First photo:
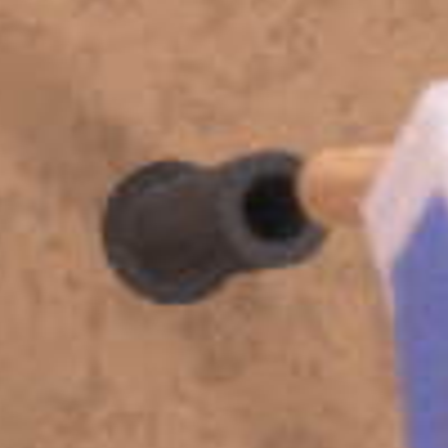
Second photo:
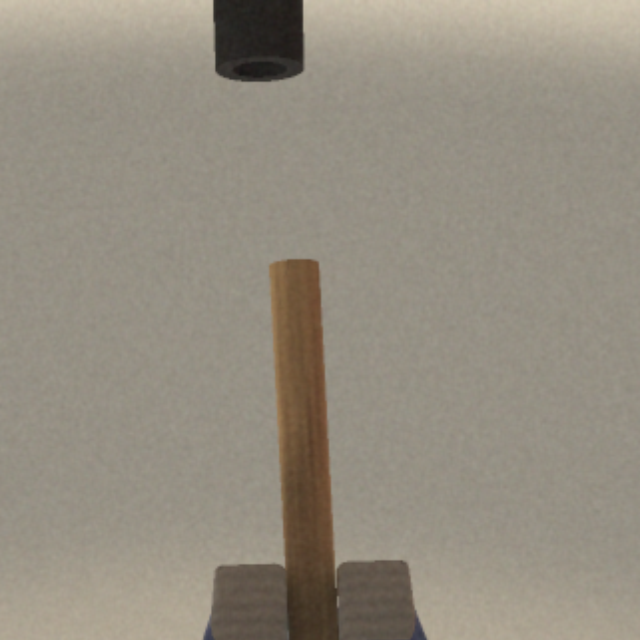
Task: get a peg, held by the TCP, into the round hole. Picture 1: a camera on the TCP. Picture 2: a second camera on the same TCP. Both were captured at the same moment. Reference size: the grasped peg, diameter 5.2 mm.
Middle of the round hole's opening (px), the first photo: (276,208)
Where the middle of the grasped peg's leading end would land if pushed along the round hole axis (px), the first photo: (240,212)
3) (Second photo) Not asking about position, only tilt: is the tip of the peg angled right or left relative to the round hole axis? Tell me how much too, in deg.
1.3° left
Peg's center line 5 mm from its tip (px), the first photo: (362,188)
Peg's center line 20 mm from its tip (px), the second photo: (304,455)
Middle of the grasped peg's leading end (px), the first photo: (335,189)
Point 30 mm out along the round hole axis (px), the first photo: (438,170)
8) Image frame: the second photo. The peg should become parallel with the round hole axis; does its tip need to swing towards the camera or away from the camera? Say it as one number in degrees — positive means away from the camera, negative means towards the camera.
-4.6
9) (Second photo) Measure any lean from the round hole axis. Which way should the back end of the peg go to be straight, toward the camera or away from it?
Away from the camera, by 4.6°.
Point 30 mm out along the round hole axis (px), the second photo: (269,362)
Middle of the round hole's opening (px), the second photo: (260,69)
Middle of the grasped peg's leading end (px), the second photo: (294,264)
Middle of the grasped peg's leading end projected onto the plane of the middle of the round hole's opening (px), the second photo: (288,67)
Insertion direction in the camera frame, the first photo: [-0.11, 0.18, 0.98]
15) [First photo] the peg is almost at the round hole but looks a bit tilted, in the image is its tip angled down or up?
its tip is angled up.
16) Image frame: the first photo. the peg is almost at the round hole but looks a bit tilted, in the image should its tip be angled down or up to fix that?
its tip should be angled down.
